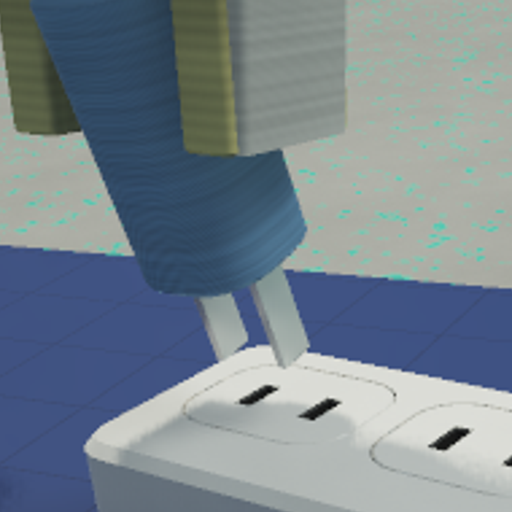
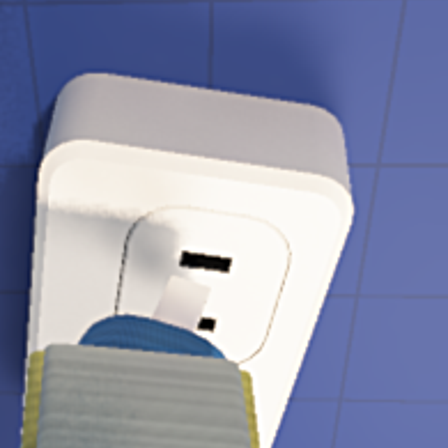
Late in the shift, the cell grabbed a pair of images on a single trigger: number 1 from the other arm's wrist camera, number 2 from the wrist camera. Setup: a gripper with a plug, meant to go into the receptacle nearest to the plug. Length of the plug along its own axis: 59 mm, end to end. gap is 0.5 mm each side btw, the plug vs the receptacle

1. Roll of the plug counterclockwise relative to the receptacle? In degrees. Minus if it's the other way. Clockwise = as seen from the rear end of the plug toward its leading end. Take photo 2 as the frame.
-1
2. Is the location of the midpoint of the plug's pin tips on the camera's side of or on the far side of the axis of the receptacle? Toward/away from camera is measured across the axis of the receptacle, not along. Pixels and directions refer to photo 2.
camera's side
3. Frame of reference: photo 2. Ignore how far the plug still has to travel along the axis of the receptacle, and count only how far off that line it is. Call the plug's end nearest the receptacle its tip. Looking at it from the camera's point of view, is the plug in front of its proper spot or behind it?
front
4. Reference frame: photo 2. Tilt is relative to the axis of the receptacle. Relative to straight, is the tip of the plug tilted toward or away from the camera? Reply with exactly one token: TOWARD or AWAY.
AWAY
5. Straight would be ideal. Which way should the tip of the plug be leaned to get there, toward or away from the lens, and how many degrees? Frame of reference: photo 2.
Toward the lens, 6°
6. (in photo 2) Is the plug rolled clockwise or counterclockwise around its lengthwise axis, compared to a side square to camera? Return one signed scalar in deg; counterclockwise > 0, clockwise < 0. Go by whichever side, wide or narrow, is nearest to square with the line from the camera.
8
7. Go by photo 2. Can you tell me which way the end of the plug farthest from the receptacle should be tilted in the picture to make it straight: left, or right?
Right
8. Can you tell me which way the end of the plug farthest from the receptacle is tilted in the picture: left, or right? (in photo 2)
Left
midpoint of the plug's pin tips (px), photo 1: [264, 355]
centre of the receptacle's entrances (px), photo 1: [288, 401]
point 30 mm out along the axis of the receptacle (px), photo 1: [266, 215]
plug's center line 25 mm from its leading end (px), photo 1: [209, 207]
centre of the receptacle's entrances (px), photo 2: [198, 293]
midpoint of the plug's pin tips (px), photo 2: [183, 317]
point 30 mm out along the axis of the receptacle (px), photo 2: [192, 430]
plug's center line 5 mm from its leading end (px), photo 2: [175, 335]
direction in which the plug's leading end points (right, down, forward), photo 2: [0.29, -0.64, 0.71]
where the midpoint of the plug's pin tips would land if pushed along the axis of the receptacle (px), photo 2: [185, 282]
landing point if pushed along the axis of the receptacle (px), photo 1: [270, 405]
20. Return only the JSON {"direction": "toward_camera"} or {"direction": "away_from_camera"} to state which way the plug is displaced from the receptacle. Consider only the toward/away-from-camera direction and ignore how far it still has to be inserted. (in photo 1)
{"direction": "toward_camera"}
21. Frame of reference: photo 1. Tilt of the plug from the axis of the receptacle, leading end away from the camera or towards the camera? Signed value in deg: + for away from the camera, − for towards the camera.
7
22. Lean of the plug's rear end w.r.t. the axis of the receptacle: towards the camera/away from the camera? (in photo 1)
towards
